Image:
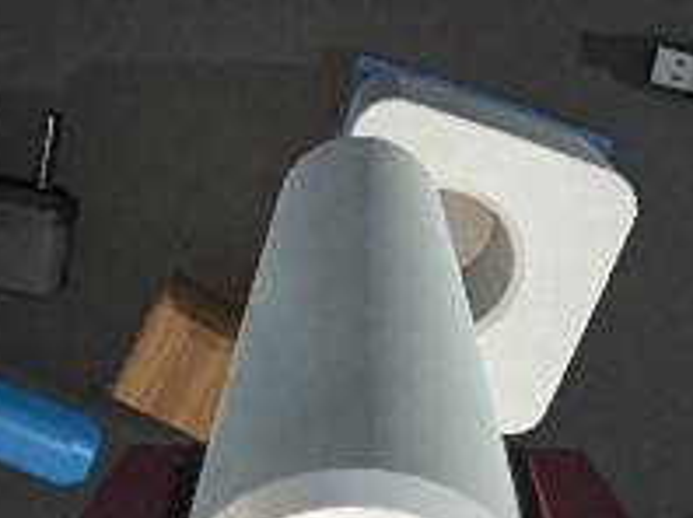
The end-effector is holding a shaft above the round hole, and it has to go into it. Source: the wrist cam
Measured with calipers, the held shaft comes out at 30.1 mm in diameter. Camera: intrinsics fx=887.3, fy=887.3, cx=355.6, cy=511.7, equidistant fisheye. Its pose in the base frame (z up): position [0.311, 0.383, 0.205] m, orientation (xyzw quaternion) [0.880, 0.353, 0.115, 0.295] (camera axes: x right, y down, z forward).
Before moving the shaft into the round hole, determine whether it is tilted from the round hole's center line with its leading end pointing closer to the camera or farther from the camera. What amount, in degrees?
0.0°

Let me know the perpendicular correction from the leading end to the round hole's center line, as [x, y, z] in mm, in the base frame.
[19.8, 1.4, 0.0]

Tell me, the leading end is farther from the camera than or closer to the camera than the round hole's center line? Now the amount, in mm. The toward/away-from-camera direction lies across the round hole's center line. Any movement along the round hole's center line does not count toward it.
14 mm closer

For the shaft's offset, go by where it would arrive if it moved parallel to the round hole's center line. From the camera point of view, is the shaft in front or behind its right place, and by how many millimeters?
In front, 14 mm

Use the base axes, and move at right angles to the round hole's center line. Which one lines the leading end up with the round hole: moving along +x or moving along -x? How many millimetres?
20 mm +x

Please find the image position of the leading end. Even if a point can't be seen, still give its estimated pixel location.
(359, 210)

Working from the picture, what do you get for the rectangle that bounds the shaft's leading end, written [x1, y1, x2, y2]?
[290, 144, 429, 274]

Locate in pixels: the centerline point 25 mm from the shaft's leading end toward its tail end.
(358, 256)

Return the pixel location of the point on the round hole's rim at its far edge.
(443, 337)

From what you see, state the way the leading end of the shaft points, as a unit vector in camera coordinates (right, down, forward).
[0.01, -0.60, 0.80]

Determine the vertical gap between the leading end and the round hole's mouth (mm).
3

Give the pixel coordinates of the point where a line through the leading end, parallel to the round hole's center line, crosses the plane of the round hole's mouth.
(359, 205)

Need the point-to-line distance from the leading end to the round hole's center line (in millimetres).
20

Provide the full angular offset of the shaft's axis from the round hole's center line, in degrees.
0.0
